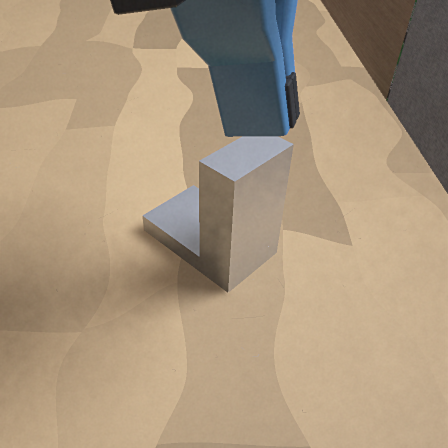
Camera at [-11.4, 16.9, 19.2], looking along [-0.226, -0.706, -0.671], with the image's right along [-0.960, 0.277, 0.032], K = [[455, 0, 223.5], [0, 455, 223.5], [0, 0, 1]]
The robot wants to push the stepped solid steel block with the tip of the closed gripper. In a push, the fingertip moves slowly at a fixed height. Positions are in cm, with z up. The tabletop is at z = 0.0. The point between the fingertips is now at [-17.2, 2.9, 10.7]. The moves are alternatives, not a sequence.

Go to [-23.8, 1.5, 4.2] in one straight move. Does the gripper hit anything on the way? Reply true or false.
false

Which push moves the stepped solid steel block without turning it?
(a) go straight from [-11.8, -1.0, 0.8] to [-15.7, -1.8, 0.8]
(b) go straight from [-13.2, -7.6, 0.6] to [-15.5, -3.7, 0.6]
(b)

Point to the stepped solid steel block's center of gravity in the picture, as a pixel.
[229, 216]

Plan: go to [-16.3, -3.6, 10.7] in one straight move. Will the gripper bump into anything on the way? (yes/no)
no
